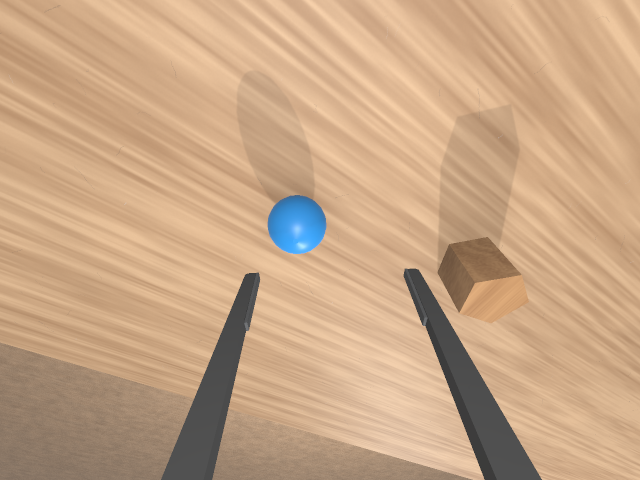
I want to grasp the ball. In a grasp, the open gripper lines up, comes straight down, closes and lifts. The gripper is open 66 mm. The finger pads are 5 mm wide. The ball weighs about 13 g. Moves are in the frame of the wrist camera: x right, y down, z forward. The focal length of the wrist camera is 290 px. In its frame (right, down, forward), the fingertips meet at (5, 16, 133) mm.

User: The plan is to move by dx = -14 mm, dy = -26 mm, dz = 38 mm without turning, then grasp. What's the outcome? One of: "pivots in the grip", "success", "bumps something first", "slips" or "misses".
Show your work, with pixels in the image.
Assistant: Open fingertips: (248, 224) and (361, 221)
Their height above the table: 16 mm
Way in: clear.
The fingers overlap it by 19 mm from their tips.
Width at the pads: 34 mm
Once gripped, the pads press on it head-on.
Weight: about 13 g
Center of mass: (297, 224), 1 mm horizontally from the middle of where it's gripped
The pads can hold that.
Answer: success

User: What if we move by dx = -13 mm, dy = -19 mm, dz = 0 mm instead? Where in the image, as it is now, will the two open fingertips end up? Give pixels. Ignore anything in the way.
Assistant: (230, 233) and (374, 229)

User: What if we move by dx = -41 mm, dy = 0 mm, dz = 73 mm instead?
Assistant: (223, 263) and (316, 260)

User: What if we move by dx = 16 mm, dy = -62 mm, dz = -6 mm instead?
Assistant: (293, 136) and (444, 132)

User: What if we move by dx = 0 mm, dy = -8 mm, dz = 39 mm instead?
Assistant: (273, 254) and (384, 251)

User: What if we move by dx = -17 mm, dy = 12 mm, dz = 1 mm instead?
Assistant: (222, 302) and (366, 298)

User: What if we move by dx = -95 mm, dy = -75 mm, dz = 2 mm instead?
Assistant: (57, 113) and (199, 110)

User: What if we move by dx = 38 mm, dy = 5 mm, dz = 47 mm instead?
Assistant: (336, 274) and (443, 271)
